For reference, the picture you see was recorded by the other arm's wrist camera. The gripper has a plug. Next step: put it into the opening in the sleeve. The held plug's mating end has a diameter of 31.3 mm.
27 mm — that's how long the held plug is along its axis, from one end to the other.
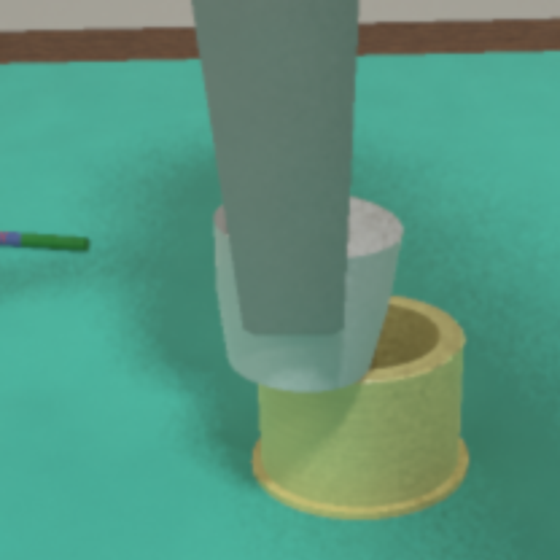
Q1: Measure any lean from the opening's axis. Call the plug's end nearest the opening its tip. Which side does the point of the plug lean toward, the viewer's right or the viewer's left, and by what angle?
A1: The viewer's left, 5.1°
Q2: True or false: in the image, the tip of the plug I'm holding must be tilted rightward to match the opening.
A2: True
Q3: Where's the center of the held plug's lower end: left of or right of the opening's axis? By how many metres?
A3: left, 0.0117 m
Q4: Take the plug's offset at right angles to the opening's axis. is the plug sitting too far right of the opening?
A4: no
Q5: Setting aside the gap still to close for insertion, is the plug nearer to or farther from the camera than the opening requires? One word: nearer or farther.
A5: nearer
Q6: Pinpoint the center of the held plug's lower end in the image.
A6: (299, 358)
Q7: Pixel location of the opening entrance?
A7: (359, 334)
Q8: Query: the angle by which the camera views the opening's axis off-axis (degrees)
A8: 65.1°
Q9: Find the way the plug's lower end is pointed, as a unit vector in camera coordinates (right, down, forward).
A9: [-0.07, 0.84, 0.54]
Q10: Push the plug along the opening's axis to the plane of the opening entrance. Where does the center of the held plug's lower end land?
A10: (299, 371)
